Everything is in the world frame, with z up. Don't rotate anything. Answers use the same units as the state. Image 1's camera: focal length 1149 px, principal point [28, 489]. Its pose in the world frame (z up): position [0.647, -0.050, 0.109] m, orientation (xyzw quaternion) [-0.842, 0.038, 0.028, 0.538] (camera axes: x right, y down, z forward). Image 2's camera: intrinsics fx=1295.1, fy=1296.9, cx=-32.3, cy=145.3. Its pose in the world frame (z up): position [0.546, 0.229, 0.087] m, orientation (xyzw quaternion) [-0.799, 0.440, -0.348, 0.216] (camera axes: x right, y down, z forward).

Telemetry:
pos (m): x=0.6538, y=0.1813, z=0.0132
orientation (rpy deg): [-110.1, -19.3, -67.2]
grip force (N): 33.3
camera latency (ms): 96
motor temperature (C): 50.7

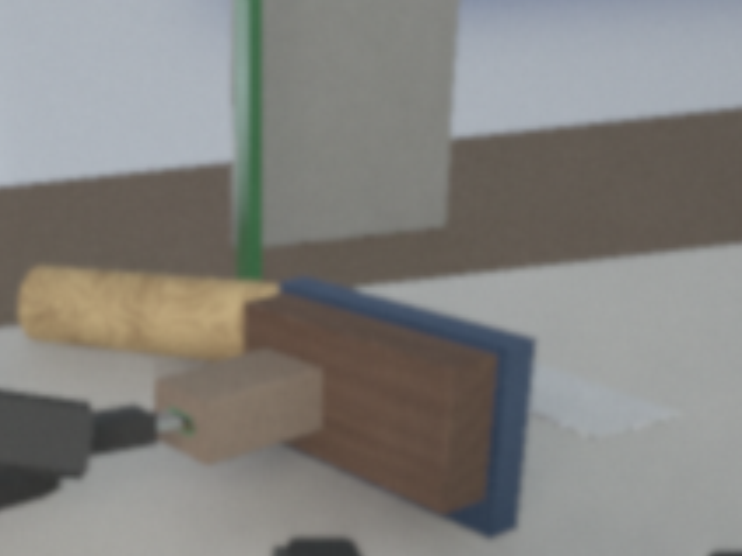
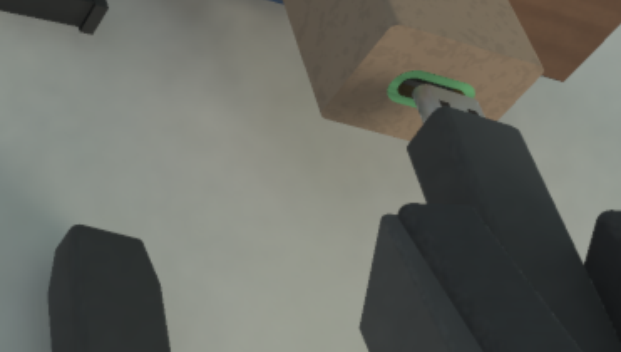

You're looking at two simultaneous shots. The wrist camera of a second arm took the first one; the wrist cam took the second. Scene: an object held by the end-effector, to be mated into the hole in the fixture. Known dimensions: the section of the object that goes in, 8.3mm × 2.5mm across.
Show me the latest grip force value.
33.3 N

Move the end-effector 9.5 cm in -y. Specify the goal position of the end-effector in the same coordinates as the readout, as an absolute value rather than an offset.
x=0.6538, y=0.0863, z=0.0132
